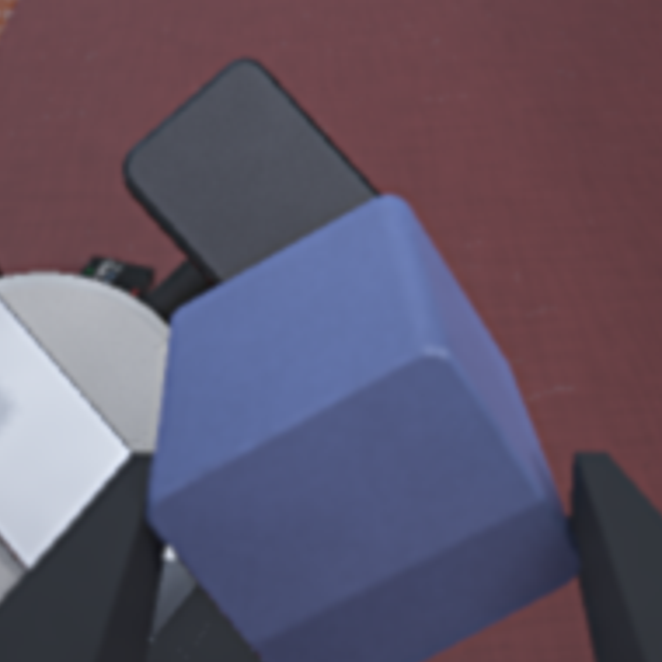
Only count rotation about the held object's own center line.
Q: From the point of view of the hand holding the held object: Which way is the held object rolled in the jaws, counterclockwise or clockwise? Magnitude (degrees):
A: Counterclockwise, 29°
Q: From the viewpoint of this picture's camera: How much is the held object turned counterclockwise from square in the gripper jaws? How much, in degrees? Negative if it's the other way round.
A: 29
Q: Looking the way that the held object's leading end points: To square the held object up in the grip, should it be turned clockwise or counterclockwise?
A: Clockwise
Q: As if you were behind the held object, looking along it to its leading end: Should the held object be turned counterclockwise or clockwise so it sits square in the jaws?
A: Clockwise
